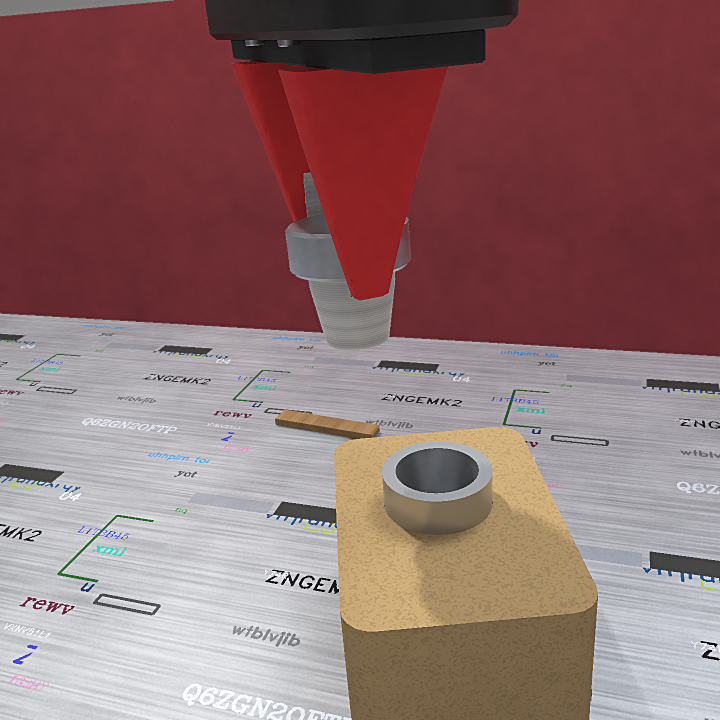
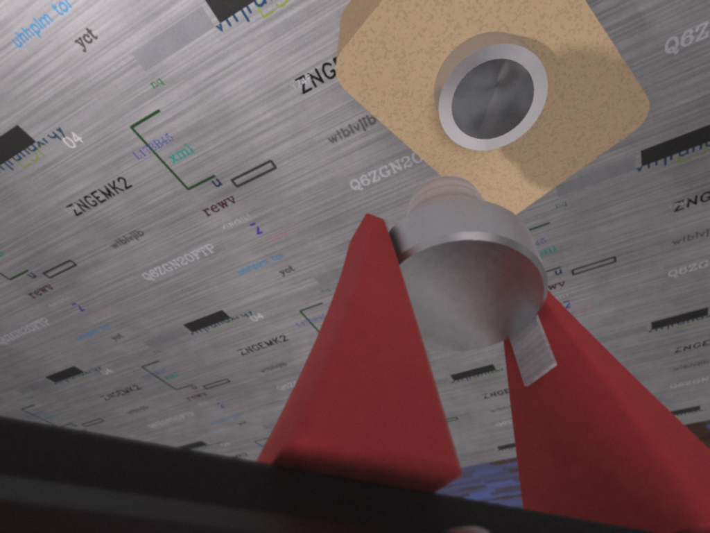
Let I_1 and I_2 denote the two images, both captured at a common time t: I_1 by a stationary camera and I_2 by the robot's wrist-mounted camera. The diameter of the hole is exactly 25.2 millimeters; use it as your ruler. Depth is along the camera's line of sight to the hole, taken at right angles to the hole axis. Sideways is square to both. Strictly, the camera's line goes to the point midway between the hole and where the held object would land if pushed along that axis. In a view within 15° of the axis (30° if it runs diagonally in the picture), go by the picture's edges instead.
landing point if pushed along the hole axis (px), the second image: [426, 132]
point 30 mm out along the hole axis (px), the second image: [517, 148]
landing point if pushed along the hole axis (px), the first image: [367, 462]

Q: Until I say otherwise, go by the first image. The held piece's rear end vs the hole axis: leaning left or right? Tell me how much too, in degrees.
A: 1° left

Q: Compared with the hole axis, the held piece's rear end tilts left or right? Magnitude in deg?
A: 1° left

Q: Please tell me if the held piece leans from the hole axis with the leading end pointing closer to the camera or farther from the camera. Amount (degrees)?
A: 3° closer

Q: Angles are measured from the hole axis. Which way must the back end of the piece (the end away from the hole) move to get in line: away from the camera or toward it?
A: Toward it
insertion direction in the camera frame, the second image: [0.00, -0.69, 0.72]

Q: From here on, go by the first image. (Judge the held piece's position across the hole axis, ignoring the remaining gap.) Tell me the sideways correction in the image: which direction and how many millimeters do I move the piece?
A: Right, 21.1 mm

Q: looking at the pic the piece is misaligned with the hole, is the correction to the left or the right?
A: to the right
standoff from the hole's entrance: 41.7 mm
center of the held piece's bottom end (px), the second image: [444, 206]
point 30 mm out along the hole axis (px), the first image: [433, 380]
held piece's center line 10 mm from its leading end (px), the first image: [354, 305]
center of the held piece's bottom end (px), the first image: [357, 338]
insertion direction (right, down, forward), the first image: [0.07, 0.91, 0.41]

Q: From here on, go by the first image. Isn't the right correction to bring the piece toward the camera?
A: Yes
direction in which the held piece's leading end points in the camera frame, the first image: [0.09, 0.93, 0.36]
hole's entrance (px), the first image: [436, 469]
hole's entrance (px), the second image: [492, 101]
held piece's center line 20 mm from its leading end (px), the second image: [452, 256]

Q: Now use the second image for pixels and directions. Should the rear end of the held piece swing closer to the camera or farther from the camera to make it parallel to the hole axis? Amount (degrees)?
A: 3° farther

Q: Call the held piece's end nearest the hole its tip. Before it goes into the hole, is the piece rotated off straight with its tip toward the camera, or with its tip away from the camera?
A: It's rotated with its tip away from the camera.
